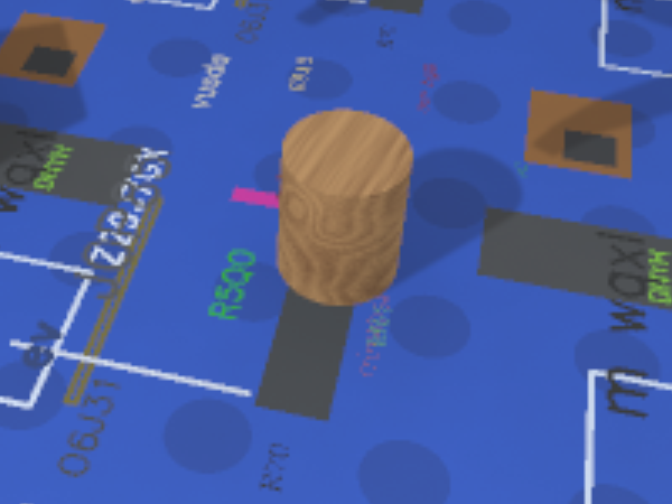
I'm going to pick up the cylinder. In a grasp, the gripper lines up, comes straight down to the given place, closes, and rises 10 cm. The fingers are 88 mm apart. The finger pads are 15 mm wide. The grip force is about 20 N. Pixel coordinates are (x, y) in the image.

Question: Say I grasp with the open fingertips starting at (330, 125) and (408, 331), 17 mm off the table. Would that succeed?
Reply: Yes.
